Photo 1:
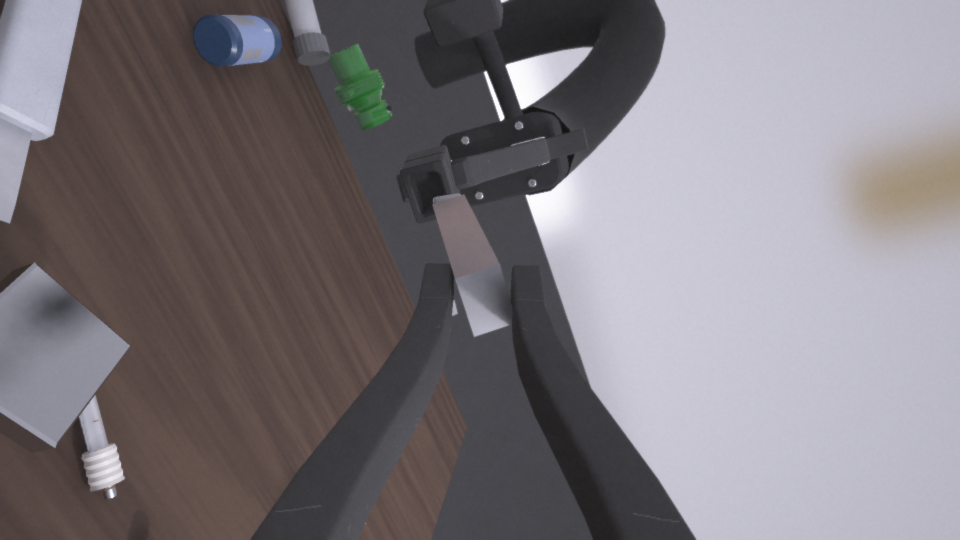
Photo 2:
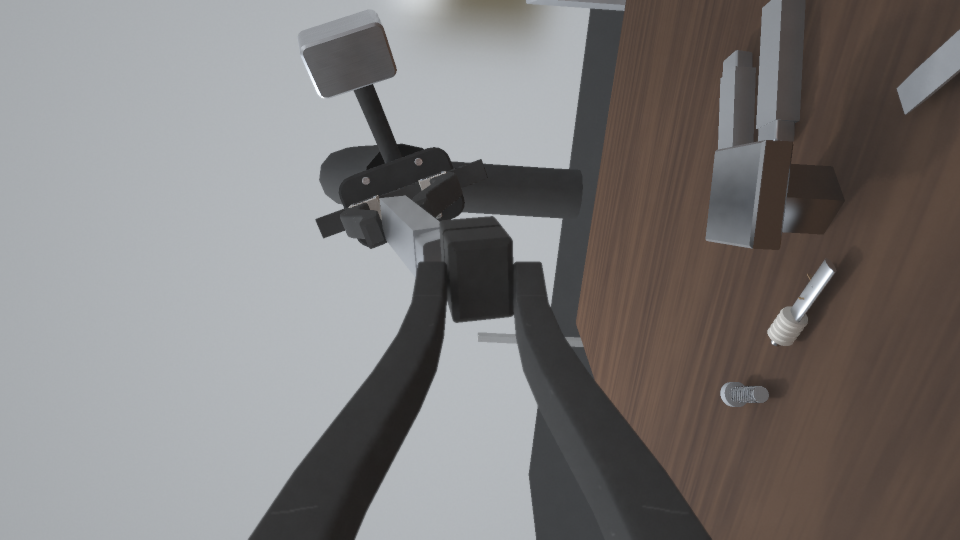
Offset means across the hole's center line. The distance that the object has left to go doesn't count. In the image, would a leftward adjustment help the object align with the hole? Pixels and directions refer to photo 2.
No
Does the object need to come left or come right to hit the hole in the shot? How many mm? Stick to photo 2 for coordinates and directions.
Right, 9 mm
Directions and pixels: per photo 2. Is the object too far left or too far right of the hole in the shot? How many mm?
Left, 9 mm
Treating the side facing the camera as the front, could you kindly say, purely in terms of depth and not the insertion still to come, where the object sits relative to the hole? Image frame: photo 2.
Behind it
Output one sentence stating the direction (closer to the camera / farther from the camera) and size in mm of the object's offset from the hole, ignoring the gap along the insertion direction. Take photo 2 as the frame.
The object is 3 mm farther from the camera.
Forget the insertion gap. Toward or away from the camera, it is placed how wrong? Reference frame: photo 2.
Too far away from the camera
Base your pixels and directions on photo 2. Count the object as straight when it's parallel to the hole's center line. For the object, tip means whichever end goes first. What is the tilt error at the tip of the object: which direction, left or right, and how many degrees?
Right, 10°
